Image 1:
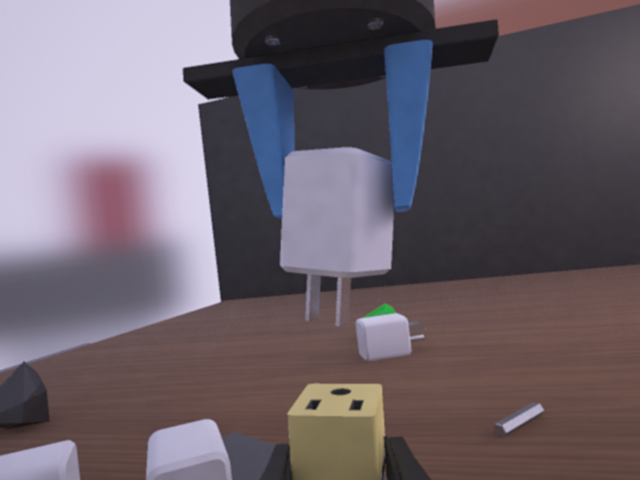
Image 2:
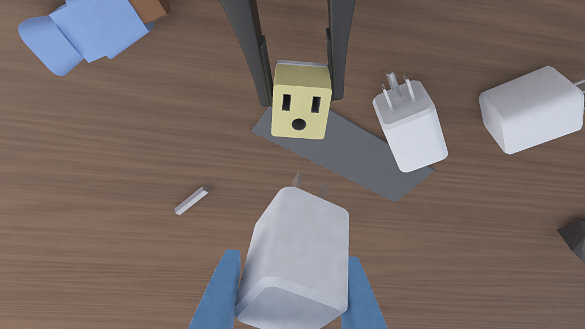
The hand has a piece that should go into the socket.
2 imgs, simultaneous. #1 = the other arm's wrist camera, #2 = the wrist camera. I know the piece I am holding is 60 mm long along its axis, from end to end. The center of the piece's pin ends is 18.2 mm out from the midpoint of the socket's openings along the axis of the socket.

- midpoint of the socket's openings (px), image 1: [337, 398]
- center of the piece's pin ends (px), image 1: [334, 320]
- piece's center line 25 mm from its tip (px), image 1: [337, 252]
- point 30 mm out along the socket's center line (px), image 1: [331, 299]
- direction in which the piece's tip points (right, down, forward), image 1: [-0.05, 1.00, 0.01]
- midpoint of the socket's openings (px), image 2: [300, 113]
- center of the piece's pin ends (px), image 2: [304, 188]
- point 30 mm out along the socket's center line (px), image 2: [299, 158]
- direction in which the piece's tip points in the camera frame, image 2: [0.13, -0.67, 0.73]
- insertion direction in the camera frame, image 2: [0.02, -0.67, 0.74]
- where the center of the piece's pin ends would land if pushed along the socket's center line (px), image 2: [304, 161]
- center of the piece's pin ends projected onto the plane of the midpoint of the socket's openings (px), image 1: [337, 370]
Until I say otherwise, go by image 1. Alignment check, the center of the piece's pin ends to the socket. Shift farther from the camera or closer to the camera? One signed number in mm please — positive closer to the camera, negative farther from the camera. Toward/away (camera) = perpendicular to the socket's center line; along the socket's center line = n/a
+28
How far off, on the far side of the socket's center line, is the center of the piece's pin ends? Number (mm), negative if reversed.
+28
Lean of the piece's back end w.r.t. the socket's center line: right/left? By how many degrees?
6° right
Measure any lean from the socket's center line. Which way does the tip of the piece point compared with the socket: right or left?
Left
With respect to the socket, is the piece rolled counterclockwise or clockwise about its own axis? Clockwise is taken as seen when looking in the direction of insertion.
clockwise
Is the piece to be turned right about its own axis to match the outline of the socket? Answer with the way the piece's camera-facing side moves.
yes
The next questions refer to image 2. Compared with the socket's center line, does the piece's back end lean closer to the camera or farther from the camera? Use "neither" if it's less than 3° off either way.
neither
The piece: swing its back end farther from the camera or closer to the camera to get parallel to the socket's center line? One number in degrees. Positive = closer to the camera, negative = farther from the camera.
0
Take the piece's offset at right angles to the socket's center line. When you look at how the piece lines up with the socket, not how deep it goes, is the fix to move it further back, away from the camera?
No
